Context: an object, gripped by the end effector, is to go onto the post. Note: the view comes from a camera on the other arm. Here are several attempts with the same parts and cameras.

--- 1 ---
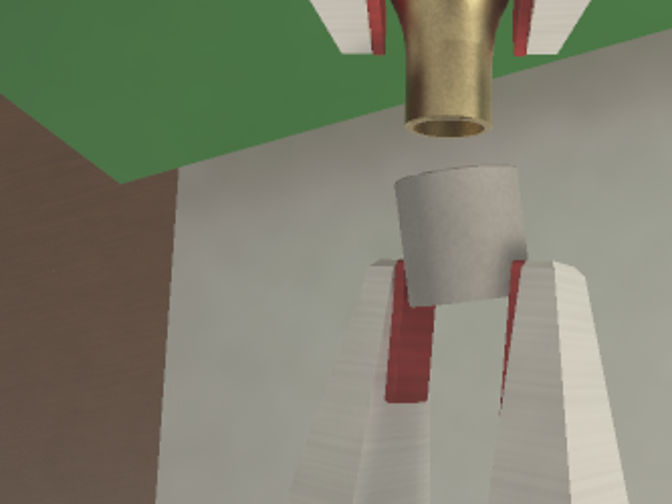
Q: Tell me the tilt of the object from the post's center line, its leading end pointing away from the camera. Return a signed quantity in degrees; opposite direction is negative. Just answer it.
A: -3

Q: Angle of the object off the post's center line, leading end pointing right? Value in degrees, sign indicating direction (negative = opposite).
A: -7

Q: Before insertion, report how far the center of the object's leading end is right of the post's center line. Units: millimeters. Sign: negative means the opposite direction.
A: 1.1

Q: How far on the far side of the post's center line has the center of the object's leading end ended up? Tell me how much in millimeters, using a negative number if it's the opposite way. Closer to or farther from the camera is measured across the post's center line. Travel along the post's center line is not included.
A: -8.3

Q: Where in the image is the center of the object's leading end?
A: (455, 175)

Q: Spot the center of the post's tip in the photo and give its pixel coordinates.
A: (448, 128)

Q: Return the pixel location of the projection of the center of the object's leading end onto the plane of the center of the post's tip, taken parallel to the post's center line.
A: (455, 115)

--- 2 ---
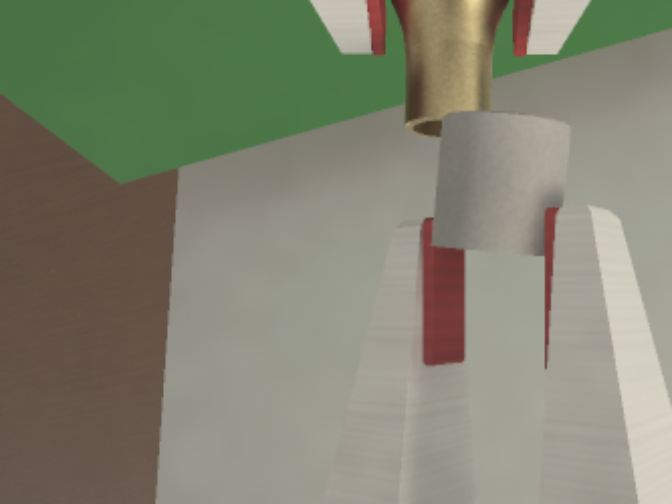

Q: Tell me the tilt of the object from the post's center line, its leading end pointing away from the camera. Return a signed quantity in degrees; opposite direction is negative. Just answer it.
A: -6

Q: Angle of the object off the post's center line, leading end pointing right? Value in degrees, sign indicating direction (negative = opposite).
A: 5

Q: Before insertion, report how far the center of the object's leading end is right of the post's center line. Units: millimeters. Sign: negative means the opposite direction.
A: 8.9

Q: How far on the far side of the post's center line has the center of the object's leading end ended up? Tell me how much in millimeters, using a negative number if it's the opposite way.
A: -12.3

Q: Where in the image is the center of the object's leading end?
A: (506, 122)

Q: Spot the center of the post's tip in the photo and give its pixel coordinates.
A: (448, 128)

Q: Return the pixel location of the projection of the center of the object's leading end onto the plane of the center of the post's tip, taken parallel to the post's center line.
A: (506, 107)

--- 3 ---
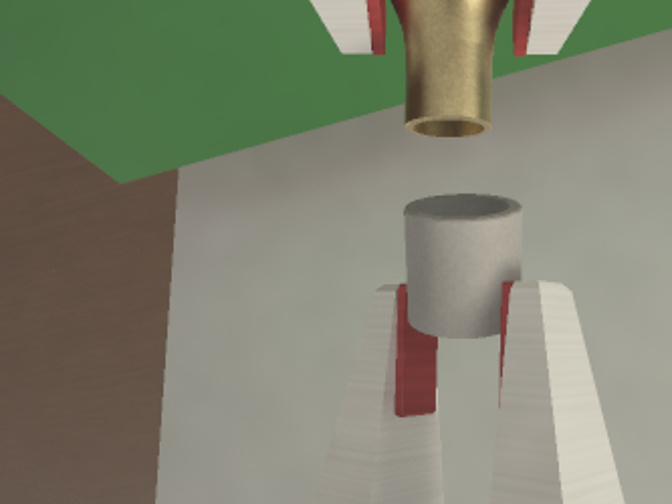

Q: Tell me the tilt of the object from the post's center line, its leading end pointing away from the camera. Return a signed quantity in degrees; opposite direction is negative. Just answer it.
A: -21

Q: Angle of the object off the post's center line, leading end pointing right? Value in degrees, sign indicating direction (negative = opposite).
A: -1

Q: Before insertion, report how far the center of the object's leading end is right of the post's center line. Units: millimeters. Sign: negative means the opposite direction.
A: 2.4

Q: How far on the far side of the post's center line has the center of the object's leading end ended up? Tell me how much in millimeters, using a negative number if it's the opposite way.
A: -3.1

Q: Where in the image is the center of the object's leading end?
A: (462, 205)

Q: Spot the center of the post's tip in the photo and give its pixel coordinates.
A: (448, 128)

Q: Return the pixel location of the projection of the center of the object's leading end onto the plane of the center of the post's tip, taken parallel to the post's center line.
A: (463, 124)

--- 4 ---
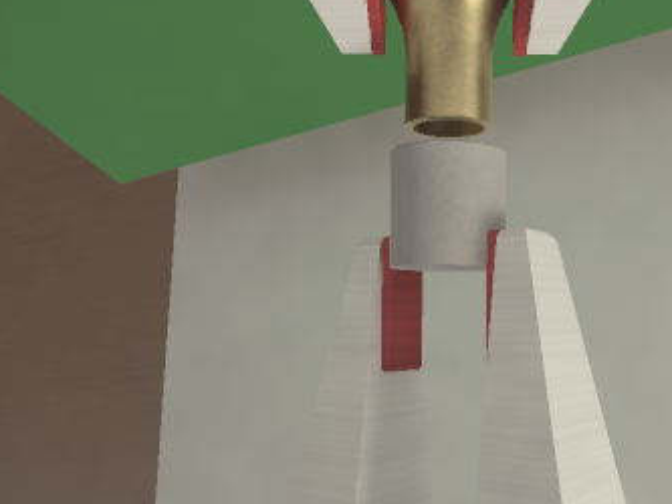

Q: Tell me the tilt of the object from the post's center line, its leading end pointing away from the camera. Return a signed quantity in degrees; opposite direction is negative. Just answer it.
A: 0

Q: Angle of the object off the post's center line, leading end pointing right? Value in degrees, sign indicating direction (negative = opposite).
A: 0

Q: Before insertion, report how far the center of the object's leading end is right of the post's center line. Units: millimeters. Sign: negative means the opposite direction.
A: 0.0

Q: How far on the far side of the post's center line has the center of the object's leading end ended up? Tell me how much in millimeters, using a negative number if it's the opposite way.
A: 0.0

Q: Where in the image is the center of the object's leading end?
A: (448, 152)

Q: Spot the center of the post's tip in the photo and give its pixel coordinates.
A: (448, 128)

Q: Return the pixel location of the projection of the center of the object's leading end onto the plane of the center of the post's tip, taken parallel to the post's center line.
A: (448, 128)

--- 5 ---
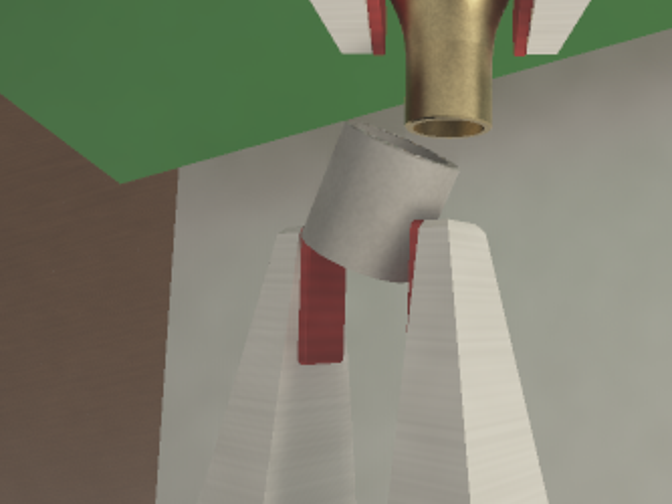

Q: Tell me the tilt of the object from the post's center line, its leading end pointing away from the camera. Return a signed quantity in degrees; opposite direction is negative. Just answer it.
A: -18

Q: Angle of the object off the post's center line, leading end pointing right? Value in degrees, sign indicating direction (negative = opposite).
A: 23

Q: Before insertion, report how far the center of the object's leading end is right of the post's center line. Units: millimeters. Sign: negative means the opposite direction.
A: -7.0

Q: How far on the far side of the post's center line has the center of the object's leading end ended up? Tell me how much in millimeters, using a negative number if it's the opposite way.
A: -8.3

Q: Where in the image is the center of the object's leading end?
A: (403, 143)

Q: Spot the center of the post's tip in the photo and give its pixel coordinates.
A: (448, 128)

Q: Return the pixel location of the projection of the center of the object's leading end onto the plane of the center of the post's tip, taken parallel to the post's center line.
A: (404, 114)

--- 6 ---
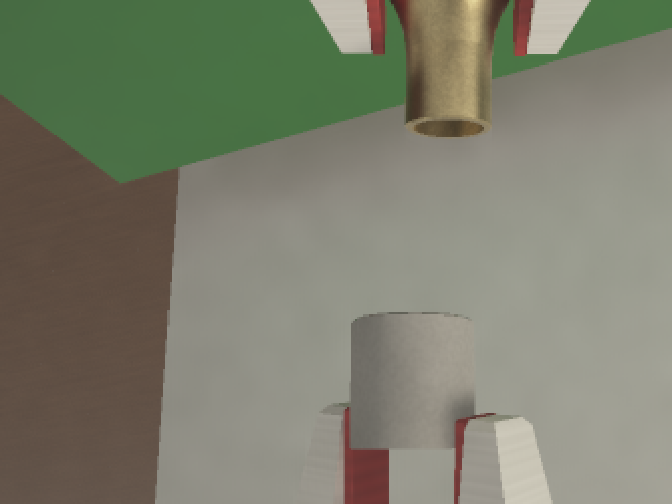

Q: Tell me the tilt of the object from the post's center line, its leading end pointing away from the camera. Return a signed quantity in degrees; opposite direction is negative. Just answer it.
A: 9

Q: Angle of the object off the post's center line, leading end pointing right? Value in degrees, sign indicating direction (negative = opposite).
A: -1

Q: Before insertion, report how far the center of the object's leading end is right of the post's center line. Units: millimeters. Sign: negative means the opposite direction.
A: -5.3

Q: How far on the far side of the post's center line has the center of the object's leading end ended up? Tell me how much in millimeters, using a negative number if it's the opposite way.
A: -6.6

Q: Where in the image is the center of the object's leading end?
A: (413, 321)

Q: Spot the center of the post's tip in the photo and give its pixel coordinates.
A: (448, 128)

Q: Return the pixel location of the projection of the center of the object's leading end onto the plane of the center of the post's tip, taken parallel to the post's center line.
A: (414, 117)

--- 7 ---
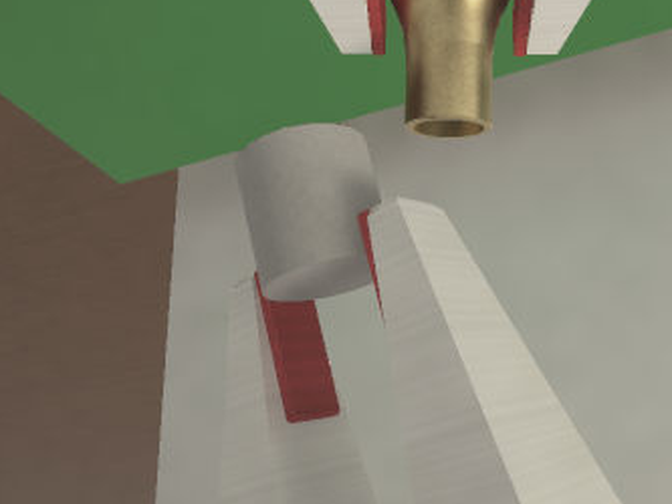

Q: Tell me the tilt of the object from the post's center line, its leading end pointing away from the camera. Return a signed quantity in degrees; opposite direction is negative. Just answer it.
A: 12

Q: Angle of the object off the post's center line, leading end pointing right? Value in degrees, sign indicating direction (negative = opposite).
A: -14

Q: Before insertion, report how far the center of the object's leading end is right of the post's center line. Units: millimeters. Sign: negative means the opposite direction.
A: -22.2

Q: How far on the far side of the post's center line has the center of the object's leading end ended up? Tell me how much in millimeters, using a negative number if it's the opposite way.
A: -13.7

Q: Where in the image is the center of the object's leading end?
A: (300, 154)

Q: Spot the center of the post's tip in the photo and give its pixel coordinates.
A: (448, 128)

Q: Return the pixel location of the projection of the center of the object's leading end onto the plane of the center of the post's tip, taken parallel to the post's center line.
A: (301, 100)
